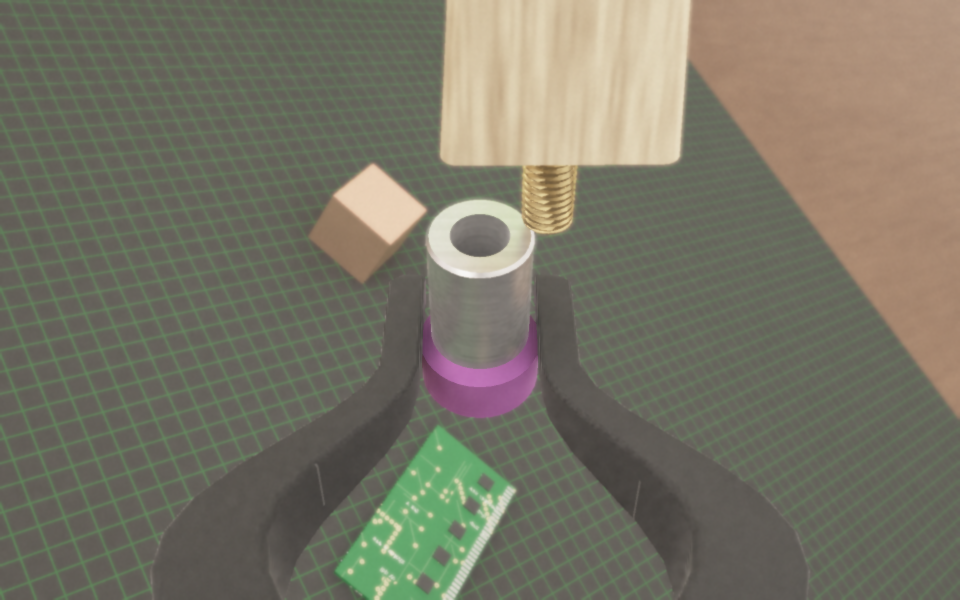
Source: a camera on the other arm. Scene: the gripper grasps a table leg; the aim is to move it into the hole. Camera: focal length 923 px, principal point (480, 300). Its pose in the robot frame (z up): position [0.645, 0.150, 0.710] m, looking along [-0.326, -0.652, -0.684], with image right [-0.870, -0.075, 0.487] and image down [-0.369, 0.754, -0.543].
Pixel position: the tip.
(547, 218)
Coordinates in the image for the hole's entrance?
(479, 235)
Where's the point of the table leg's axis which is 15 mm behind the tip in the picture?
(553, 107)
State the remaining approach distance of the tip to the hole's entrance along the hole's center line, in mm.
1.3 mm
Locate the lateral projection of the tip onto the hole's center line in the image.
(479, 226)
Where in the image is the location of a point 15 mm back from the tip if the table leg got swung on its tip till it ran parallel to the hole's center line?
(555, 112)
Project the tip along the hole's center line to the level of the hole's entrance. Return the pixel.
(546, 226)
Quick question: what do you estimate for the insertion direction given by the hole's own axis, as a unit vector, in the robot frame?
[-0.49, 0.00, -0.87]
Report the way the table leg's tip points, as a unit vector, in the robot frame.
[-0.50, 0.06, -0.86]
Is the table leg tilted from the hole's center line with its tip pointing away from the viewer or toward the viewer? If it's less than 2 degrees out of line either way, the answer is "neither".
toward
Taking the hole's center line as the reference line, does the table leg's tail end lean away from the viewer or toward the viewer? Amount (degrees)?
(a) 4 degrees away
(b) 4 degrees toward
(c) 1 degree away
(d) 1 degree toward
a
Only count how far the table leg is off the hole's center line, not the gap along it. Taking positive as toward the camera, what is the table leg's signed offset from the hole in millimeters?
-1.7 mm
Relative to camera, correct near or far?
Near
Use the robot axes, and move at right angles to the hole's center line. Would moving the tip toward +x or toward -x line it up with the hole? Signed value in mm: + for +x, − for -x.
6.6
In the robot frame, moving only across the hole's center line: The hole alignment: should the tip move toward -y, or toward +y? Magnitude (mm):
1.9 mm +y
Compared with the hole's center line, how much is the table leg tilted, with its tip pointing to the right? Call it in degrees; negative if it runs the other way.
1
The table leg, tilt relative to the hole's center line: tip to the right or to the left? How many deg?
1 degree right
